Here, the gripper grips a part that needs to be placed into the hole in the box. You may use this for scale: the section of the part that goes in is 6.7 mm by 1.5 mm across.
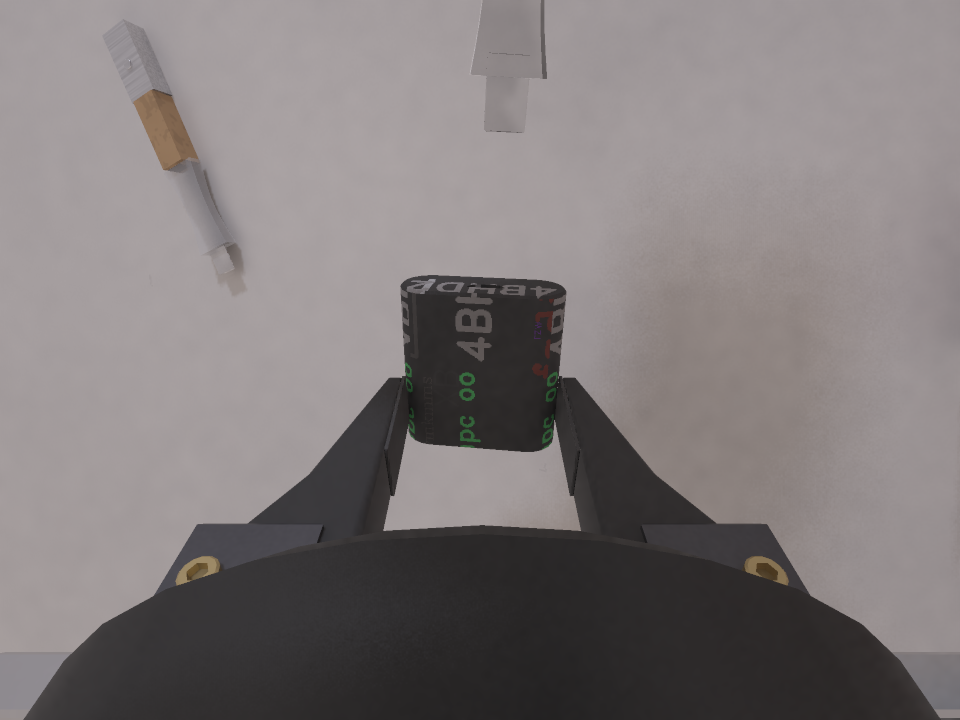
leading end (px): [503, 131]
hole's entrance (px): [486, 286]
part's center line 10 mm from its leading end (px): [508, 59]
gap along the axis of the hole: 26.7 mm
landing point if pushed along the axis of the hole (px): [499, 289]
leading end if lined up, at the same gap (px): [489, 131]

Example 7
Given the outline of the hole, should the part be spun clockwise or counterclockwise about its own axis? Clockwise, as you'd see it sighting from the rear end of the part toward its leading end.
clockwise

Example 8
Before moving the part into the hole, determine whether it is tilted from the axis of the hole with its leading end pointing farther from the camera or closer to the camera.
farther

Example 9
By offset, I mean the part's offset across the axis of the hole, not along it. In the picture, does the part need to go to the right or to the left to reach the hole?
It needs to go to the left.

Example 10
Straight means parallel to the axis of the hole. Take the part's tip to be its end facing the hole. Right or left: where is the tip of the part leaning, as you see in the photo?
left

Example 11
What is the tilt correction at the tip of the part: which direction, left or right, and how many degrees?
Right, 2°

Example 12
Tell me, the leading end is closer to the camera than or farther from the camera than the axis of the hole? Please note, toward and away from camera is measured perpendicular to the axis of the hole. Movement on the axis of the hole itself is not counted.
closer

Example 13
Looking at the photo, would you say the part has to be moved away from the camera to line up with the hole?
Yes
